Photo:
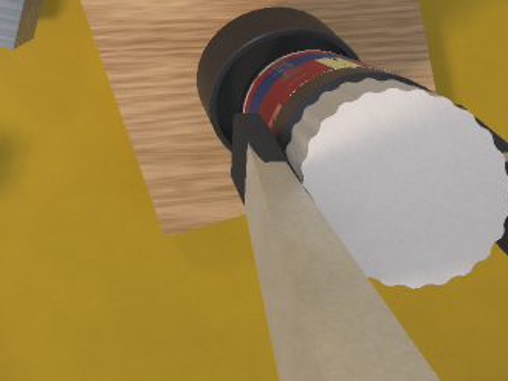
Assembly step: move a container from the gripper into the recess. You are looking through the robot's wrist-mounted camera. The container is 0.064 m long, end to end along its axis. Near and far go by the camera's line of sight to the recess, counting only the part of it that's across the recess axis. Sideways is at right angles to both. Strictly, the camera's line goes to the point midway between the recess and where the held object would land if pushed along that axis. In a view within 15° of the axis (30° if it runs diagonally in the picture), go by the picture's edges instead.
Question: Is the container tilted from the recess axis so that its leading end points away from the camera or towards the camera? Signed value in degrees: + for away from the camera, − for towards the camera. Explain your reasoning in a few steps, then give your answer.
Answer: If it were straight, the container would be seen about 37° from end-on
It's seen about 18° from end-on
Its rear end leans 37 - 18 = 19° towards the camera, so its leading end points away from the camera
Answer: 19

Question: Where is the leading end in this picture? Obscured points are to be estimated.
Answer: [307, 115]

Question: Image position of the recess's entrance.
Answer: [289, 101]

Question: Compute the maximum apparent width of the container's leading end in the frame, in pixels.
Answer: 128 px

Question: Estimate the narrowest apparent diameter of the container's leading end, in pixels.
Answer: 120 px

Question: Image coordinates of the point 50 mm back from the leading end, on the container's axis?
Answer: [374, 165]

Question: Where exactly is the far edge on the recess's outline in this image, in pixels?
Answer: [326, 151]

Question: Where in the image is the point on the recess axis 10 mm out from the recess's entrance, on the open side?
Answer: [302, 119]

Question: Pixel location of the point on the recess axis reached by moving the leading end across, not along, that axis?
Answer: [299, 115]

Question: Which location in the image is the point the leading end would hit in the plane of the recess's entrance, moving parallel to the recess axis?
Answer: [297, 101]
